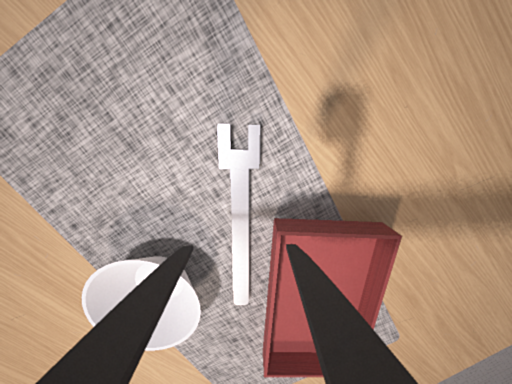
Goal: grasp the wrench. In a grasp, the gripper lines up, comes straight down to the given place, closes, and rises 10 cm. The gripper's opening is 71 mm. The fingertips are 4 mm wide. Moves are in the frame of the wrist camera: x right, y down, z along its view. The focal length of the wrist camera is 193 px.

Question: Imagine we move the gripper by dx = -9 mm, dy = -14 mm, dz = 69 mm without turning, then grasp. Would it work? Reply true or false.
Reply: true

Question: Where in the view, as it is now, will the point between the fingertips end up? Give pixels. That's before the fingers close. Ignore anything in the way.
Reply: (237, 216)

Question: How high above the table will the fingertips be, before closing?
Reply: 2 mm

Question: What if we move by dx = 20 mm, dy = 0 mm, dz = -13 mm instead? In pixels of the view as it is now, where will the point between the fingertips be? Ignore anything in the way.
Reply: (266, 251)

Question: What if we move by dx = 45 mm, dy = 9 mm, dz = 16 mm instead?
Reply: (294, 251)

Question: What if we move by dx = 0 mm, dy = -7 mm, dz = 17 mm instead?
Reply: (241, 232)

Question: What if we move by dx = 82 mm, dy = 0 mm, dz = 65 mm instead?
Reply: (318, 229)

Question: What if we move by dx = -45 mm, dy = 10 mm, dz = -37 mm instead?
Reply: (156, 281)

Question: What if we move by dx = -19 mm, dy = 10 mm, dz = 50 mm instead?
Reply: (225, 242)

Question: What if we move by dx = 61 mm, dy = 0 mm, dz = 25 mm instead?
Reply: (309, 238)

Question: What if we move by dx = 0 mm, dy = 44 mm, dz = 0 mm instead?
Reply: (239, 303)
